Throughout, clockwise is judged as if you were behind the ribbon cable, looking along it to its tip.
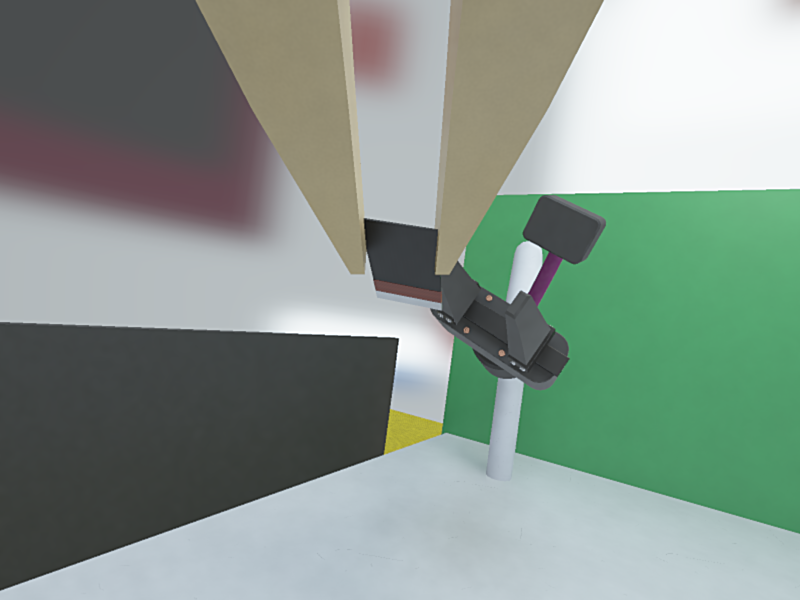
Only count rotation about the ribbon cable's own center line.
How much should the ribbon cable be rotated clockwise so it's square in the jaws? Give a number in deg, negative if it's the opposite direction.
-18

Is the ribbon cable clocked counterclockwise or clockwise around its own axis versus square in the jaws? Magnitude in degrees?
18 deg clockwise
